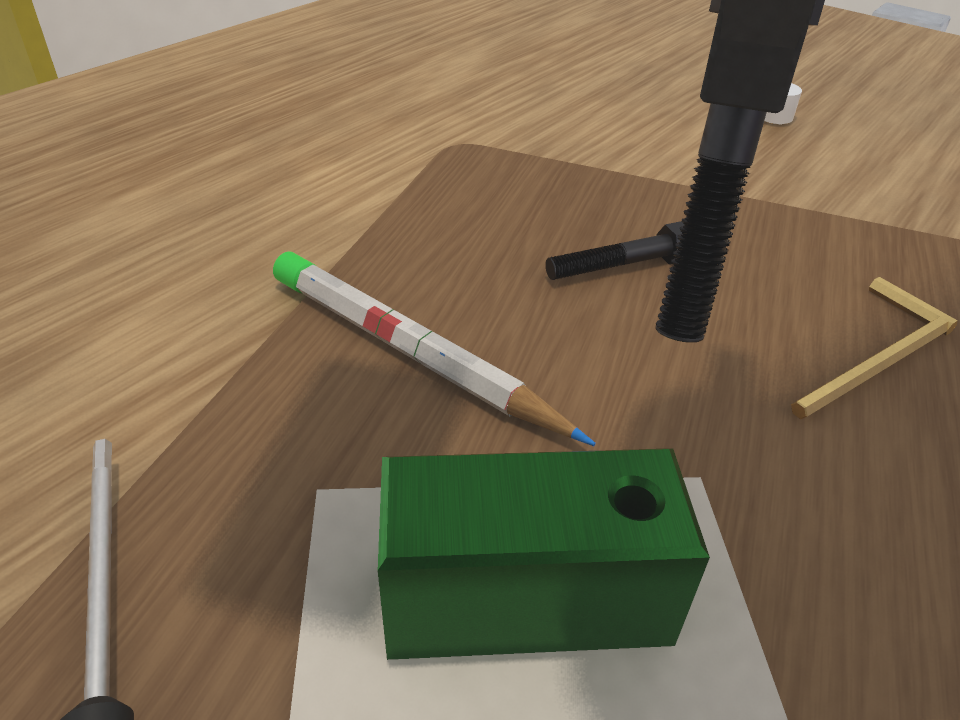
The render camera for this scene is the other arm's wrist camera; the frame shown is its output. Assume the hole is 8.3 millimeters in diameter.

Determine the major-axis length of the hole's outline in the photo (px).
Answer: 44 px

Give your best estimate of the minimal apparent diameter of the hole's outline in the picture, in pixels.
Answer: 33 px

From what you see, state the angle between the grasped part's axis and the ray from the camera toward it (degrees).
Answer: 72°

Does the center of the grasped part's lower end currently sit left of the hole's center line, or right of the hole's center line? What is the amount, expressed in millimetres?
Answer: 0.0 mm

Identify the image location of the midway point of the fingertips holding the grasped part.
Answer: x=746, y=71

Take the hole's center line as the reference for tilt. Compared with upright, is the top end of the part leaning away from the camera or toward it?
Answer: away

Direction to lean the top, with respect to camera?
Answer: Toward the camera.

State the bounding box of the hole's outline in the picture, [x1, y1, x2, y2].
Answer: [615, 481, 657, 514]

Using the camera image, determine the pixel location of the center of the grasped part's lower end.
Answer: x=679, y=333

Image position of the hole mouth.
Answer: x=636, y=497

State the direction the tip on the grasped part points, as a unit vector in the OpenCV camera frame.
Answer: [-0.14, 0.91, 0.39]

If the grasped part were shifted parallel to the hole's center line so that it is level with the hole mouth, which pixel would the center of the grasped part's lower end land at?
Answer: x=636, y=497

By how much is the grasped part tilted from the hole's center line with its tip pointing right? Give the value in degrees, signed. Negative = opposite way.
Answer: 0

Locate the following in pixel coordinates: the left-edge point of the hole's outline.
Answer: x=615, y=491
